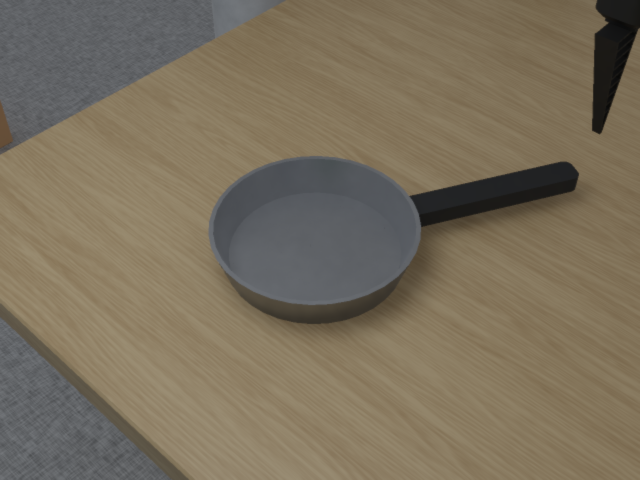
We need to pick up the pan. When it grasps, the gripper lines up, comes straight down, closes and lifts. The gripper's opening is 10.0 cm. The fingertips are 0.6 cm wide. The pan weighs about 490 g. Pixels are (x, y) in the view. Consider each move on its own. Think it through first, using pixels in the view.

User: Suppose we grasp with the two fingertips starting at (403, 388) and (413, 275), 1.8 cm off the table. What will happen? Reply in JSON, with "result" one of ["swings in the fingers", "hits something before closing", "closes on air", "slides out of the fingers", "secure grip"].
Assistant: Way in: a finger hits the pan at (411, 258).
Answer: {"result": "hits something before closing"}

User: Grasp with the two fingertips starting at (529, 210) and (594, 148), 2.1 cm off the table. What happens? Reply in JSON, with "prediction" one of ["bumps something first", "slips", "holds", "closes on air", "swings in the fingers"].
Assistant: Way in: clear.
The fingers overlap it by 0.7 cm from their tips.
They meet a corner or a slope.
That's too steep for friction to hold.
Answer: {"prediction": "slips"}
